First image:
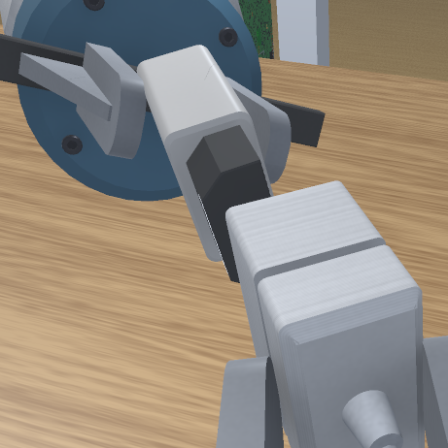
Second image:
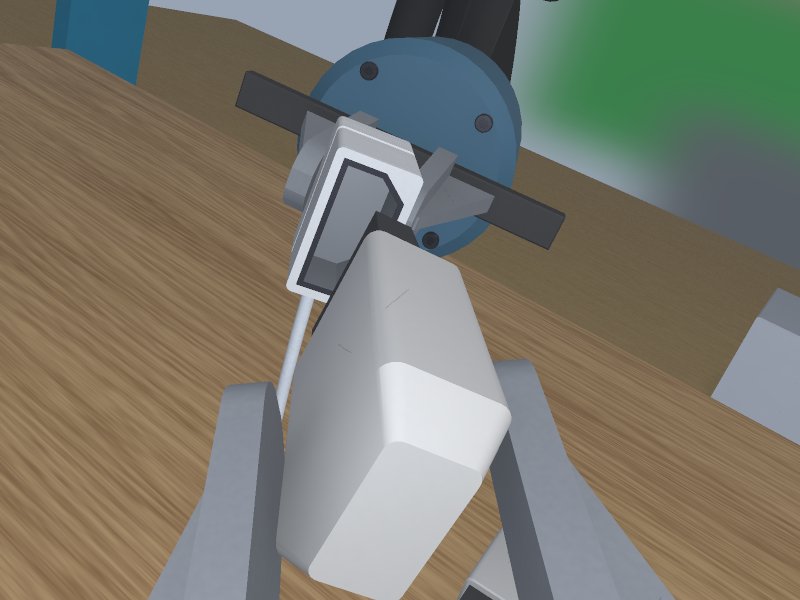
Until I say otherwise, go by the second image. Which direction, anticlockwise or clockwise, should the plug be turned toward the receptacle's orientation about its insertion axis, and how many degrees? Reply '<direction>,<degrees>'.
anticlockwise,5.6

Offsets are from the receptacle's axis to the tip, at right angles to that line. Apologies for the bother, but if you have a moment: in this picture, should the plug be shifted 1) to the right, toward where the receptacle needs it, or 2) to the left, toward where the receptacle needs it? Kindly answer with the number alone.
2

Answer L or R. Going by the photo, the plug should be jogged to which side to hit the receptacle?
L

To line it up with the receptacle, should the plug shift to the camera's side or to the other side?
the camera's side

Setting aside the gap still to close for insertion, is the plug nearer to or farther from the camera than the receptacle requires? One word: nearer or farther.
farther

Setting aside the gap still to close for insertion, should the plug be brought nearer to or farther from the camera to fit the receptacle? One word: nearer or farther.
nearer
